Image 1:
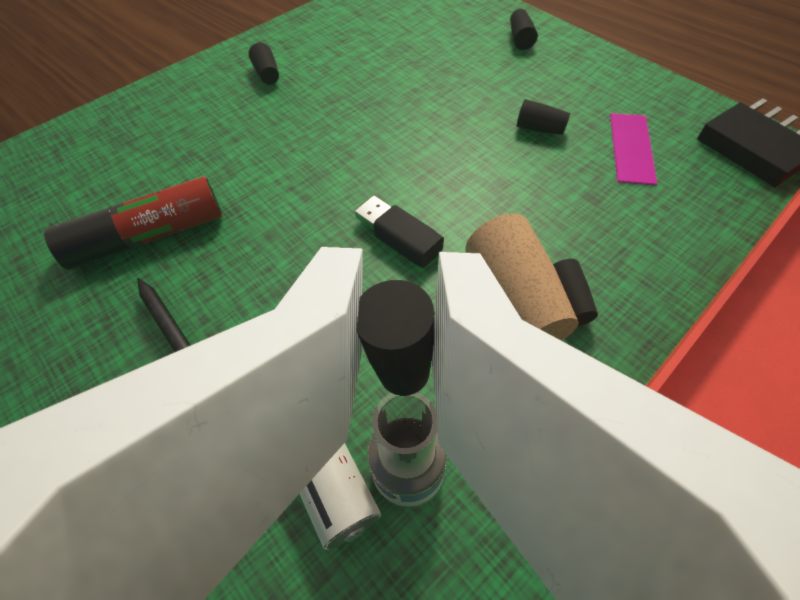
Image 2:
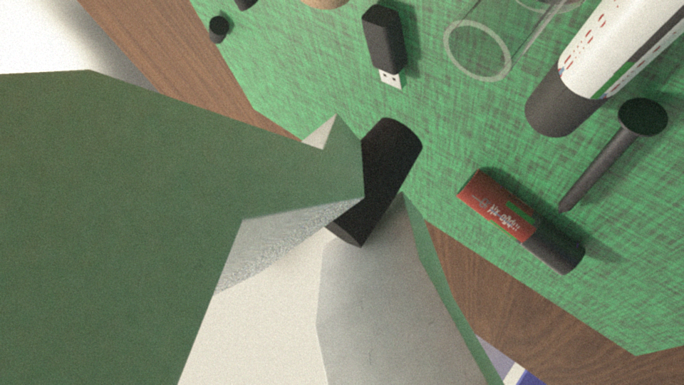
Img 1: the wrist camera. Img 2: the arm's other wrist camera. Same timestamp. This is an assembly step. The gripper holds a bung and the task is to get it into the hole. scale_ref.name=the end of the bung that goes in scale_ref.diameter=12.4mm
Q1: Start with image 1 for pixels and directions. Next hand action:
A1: Swing the bung's back end 3.1° right, pivoting on its tip. Move the bung 0.5 mm left and 1.8 mm closer to the camera. Then slide it straight in.
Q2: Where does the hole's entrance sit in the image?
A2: [405, 420]
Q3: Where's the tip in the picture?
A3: [404, 372]
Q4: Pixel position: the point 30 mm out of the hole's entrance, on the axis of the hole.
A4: [401, 367]
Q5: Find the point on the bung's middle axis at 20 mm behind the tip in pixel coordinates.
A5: [394, 321]
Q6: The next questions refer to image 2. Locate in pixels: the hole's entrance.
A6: [475, 52]
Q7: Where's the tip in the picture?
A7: [400, 135]
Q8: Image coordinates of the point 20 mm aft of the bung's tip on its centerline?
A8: [340, 216]
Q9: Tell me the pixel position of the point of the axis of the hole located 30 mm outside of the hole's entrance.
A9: [387, 159]
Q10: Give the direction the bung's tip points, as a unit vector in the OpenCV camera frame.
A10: [0.59, -0.78, 0.21]
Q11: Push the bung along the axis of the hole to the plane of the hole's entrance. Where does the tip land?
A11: [468, 53]
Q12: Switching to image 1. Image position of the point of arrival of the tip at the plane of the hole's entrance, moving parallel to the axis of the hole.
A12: [406, 413]
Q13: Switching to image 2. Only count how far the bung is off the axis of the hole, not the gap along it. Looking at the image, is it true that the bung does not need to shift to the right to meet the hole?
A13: No
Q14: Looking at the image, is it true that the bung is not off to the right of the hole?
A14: Yes
